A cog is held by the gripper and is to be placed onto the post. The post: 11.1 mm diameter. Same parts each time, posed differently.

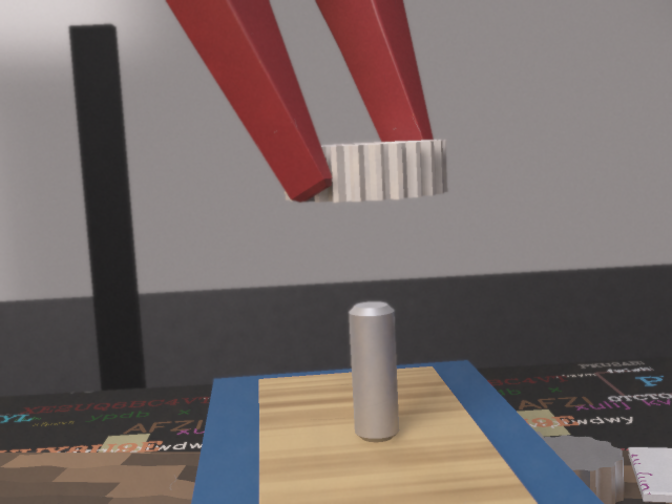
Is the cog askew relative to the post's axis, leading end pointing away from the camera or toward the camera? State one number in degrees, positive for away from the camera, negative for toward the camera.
0
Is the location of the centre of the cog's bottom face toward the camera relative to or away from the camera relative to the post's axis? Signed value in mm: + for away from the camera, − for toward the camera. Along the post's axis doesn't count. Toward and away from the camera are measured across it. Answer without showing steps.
0
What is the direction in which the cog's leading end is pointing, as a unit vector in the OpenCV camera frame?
[0.05, 0.99, 0.14]

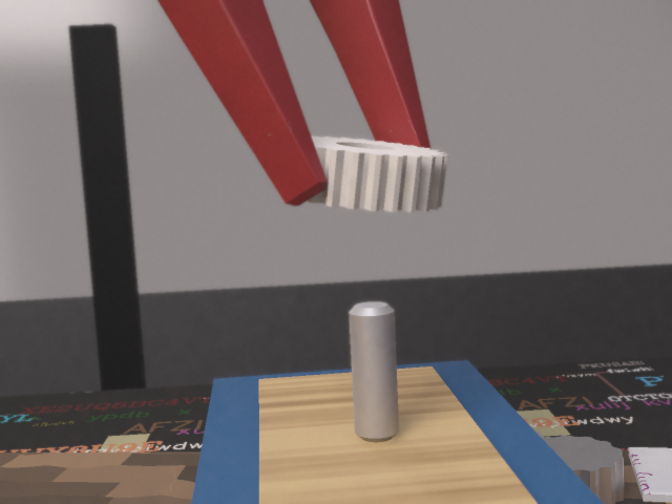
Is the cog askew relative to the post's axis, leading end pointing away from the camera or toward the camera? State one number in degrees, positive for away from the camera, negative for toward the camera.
4
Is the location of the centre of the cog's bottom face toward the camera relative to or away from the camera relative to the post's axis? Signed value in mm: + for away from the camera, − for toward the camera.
-2
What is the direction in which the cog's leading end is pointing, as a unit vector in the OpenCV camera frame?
[-0.09, 0.97, 0.21]

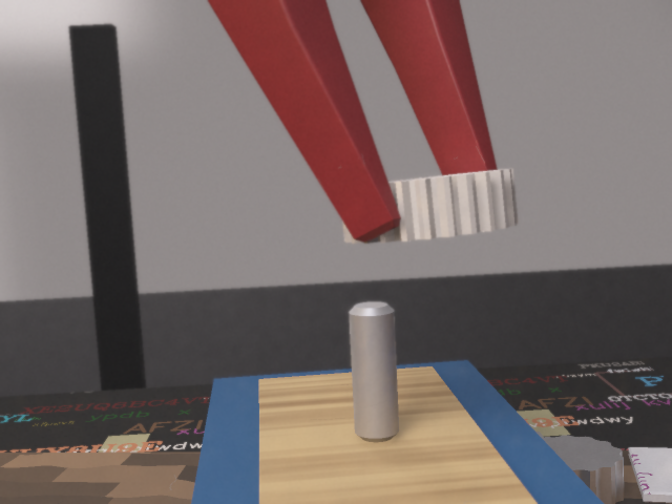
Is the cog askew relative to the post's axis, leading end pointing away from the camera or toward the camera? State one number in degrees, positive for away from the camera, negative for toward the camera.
-3
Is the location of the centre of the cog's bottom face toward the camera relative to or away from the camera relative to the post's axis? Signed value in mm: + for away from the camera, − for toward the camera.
-13
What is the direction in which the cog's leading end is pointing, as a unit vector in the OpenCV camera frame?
[0.11, 0.99, 0.08]

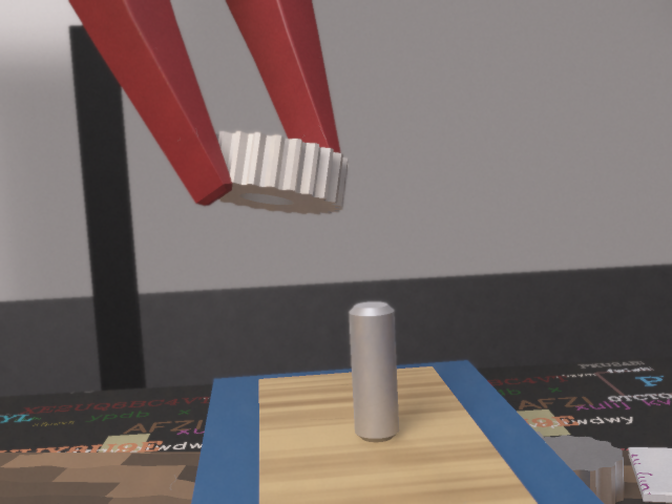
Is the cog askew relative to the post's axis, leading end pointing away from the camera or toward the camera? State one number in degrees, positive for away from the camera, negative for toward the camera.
-14
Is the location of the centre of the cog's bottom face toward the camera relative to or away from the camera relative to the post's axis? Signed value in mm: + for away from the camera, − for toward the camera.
12
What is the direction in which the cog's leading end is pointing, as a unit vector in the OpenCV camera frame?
[-0.13, 0.99, -0.11]

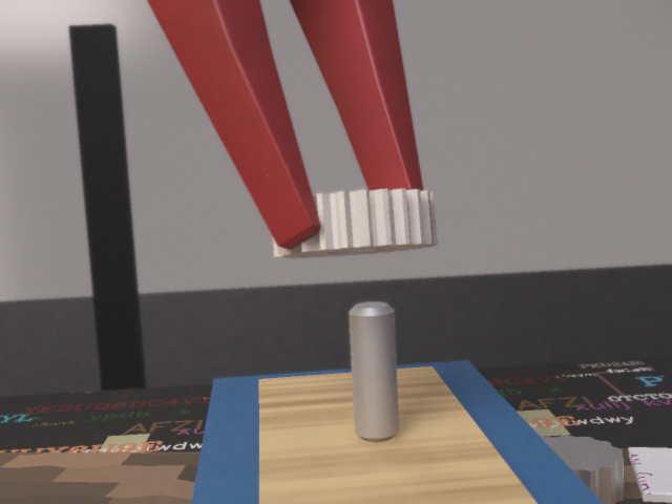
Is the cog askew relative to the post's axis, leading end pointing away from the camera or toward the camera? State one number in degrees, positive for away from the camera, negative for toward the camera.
-11
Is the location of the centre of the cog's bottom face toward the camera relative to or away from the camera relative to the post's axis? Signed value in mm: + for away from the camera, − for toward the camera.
-4
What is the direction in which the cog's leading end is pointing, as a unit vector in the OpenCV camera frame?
[0.07, 1.00, -0.05]

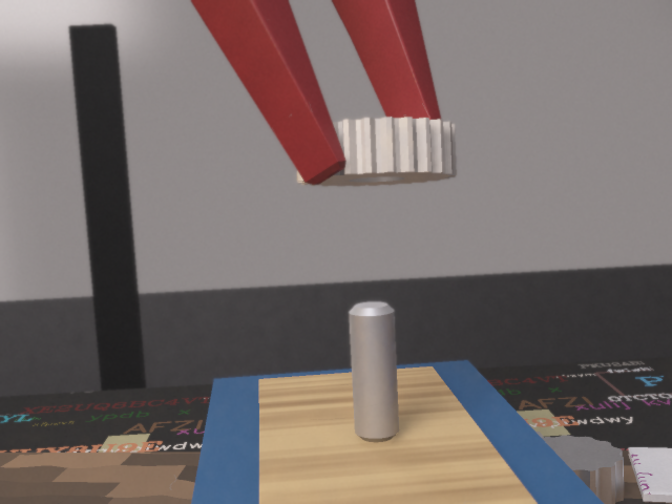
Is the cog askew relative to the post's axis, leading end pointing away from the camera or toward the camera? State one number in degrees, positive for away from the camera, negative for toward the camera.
-8
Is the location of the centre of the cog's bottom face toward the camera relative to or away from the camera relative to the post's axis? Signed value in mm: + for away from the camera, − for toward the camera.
4
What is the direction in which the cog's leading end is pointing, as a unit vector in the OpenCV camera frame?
[0.04, 1.00, 0.00]

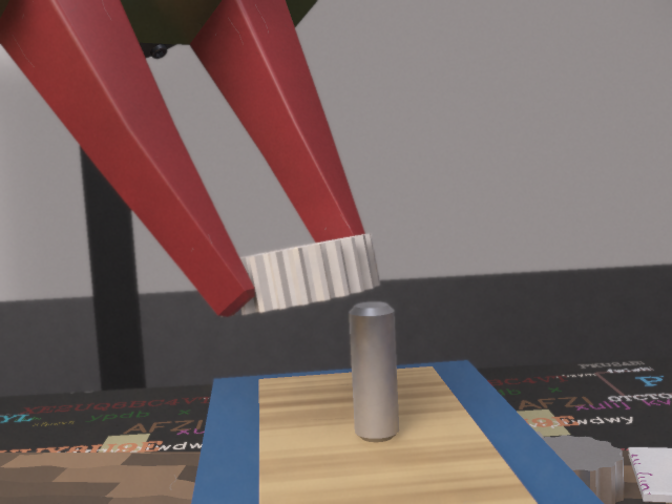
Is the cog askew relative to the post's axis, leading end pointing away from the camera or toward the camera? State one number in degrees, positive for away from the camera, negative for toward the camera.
-6
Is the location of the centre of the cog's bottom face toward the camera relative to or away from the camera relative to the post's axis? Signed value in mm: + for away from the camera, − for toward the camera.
-6
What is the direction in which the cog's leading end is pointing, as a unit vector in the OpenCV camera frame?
[0.18, 0.98, 0.02]

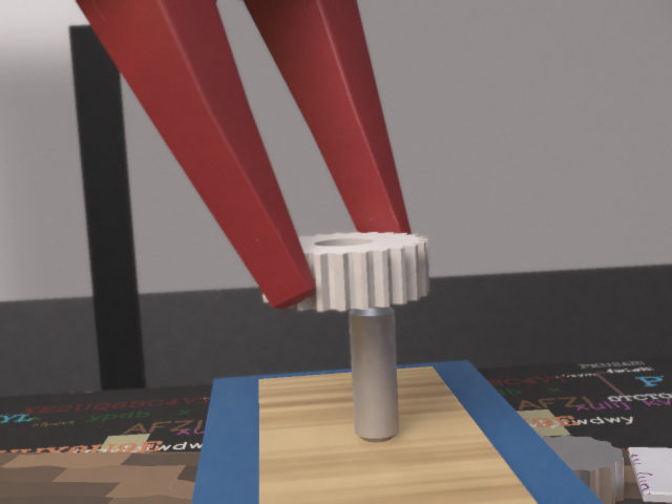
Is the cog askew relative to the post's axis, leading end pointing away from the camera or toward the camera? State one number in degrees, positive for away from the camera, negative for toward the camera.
0
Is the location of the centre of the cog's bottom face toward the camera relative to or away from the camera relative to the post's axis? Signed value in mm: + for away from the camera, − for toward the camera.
-8
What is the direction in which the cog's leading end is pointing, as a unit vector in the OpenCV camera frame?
[0.05, 0.99, 0.14]
